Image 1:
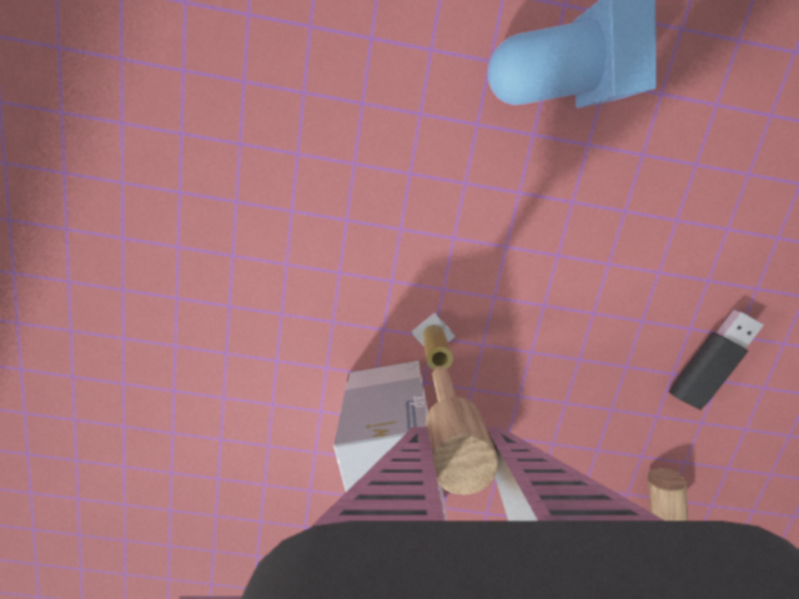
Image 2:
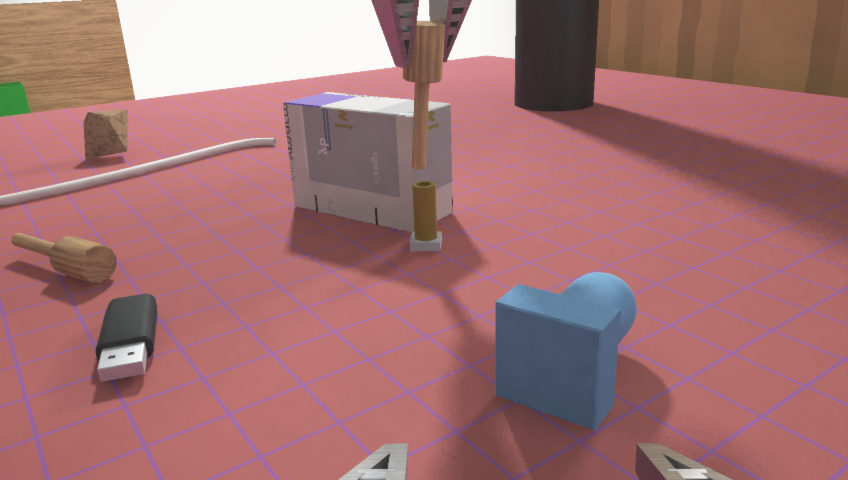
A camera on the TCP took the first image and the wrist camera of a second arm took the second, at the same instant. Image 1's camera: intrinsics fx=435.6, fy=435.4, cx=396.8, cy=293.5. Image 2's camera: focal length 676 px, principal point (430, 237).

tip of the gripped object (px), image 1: (440, 374)
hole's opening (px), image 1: (439, 359)
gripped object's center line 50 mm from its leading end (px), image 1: (460, 449)
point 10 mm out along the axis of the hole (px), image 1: (442, 371)
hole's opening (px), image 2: (423, 184)
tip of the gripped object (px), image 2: (418, 167)
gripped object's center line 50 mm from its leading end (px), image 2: (423, 42)
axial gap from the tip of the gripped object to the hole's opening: 6.4 mm
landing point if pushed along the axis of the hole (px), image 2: (419, 182)
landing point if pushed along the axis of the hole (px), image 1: (438, 366)
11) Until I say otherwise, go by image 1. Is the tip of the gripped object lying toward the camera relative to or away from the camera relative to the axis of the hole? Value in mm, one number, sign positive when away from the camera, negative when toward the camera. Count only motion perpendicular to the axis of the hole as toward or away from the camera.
2.9
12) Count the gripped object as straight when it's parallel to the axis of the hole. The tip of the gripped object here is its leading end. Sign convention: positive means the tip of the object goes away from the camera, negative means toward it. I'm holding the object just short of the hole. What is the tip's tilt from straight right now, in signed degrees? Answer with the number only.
6
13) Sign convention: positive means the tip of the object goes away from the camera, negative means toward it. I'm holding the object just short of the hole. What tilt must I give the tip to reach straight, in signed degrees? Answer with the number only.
-6
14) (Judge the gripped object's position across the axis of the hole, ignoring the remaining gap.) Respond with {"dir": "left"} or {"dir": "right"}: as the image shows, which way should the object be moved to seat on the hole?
{"dir": "right"}
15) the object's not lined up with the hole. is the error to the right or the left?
to the left
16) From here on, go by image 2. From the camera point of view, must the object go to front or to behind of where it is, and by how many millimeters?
To front, 2.4 mm
